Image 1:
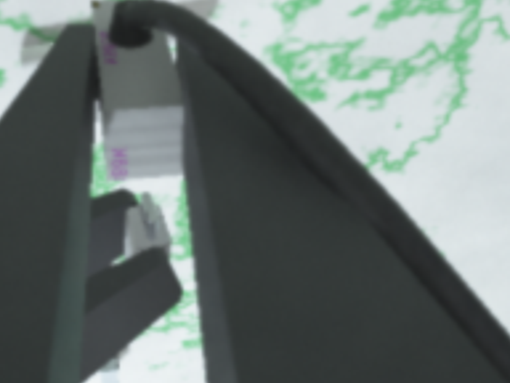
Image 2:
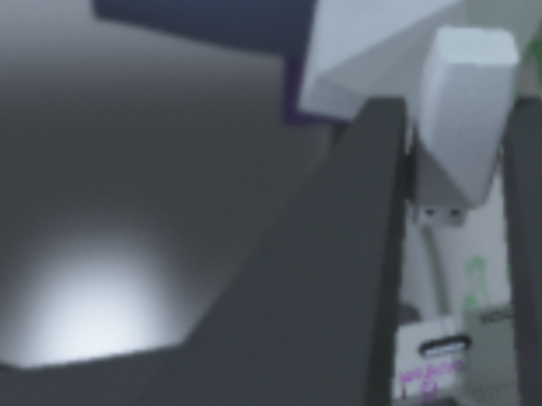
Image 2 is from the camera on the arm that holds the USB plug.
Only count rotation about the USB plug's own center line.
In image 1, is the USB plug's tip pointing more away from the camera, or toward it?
toward
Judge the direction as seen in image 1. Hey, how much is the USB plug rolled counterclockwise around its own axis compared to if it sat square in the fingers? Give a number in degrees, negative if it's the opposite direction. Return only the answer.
-6
